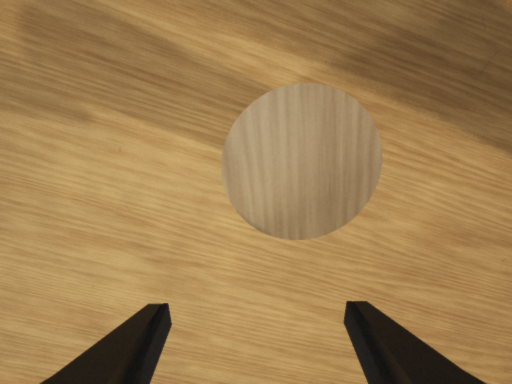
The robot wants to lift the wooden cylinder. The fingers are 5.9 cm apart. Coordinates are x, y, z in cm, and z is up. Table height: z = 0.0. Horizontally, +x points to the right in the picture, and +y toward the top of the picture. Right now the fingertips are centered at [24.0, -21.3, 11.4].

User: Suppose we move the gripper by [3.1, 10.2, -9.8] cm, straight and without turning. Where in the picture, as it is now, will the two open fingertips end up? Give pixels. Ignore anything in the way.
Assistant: [258, 39] and [361, 37]

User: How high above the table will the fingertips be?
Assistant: 1.6 cm

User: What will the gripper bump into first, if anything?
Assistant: The wooden cylinder

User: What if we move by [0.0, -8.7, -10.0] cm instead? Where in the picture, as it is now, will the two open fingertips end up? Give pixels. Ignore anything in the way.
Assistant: [220, 297] and [291, 297]

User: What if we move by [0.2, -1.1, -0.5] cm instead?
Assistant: [184, 324] and [341, 322]

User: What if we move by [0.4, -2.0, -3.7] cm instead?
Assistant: [207, 285] and [322, 283]

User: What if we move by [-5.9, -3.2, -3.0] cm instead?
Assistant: [79, 315] and [197, 313]

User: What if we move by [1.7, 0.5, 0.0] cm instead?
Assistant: [220, 300] and [397, 298]

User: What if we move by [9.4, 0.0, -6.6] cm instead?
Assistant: [365, 223] and [464, 222]

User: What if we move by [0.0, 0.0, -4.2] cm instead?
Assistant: [197, 245] and [315, 244]

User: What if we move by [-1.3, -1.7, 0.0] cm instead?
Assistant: [139, 349] and [302, 347]
